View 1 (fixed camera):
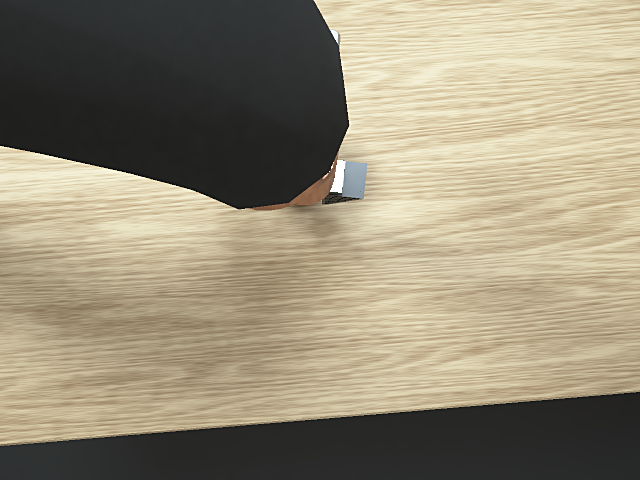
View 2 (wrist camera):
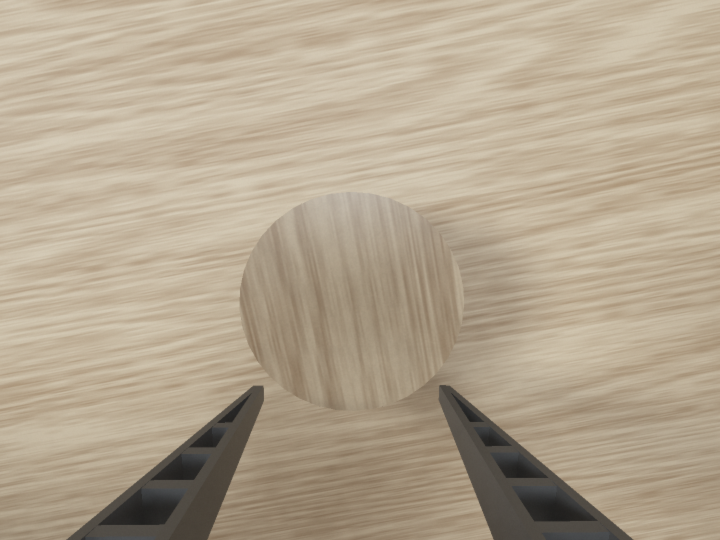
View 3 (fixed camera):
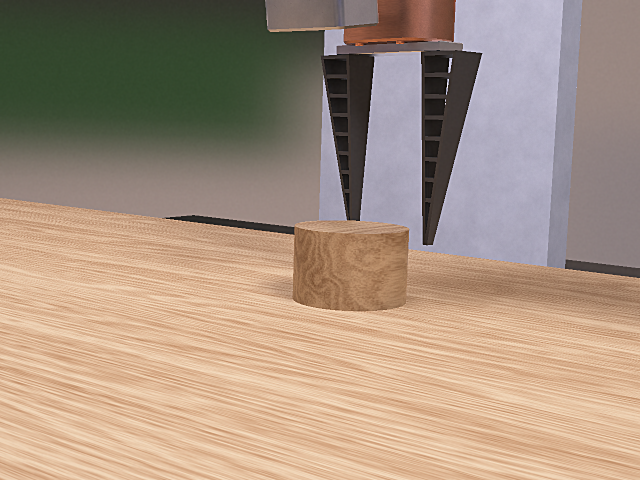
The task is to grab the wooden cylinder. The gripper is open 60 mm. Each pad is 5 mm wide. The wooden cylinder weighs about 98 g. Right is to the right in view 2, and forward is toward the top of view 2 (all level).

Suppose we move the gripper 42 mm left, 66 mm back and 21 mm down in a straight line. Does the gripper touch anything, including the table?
No
